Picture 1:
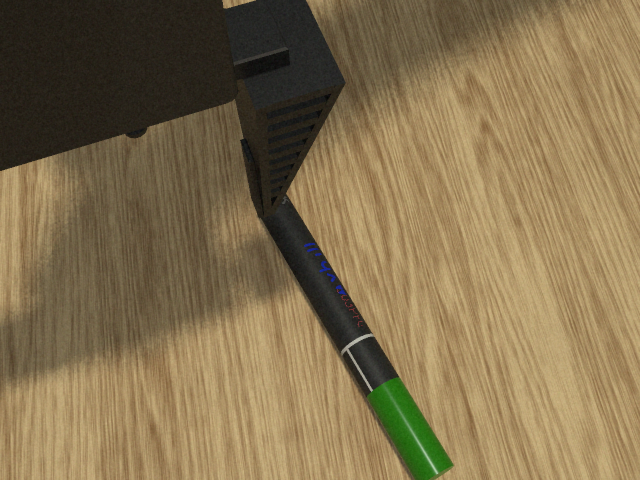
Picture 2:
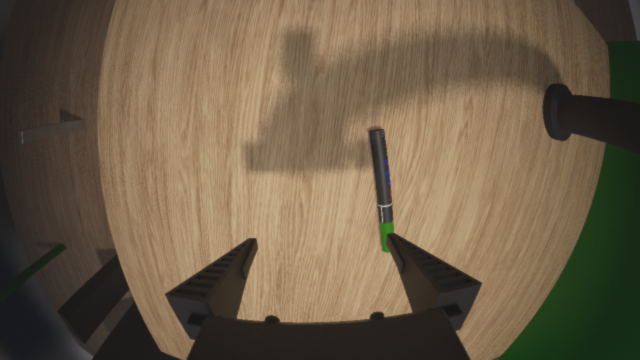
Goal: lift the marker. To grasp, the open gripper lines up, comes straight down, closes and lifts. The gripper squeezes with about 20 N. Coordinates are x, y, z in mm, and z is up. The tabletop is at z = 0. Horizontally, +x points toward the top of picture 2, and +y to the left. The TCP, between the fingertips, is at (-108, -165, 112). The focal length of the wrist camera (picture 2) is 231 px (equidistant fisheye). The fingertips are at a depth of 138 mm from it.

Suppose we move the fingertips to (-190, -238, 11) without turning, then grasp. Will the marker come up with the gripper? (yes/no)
no

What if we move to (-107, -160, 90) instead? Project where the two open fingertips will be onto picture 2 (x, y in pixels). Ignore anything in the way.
(257, 225) and (371, 222)

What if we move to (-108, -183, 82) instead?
(291, 222) and (398, 217)
